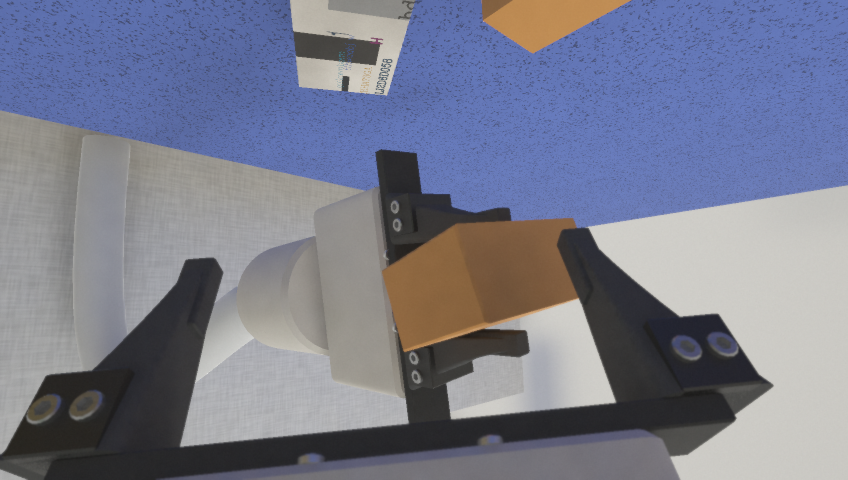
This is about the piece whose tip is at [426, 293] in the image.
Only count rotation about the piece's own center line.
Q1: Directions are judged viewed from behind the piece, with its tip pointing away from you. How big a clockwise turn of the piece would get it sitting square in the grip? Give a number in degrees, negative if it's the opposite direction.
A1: -15
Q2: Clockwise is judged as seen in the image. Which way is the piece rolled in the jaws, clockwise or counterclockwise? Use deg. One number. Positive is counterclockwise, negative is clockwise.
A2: 15
